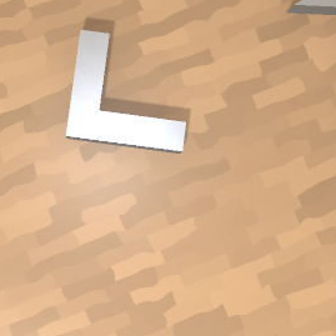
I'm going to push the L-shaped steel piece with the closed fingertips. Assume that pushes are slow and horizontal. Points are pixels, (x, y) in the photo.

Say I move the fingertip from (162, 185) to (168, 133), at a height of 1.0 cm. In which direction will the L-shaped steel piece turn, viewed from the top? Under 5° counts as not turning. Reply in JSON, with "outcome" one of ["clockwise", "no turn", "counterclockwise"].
{"outcome": "counterclockwise"}
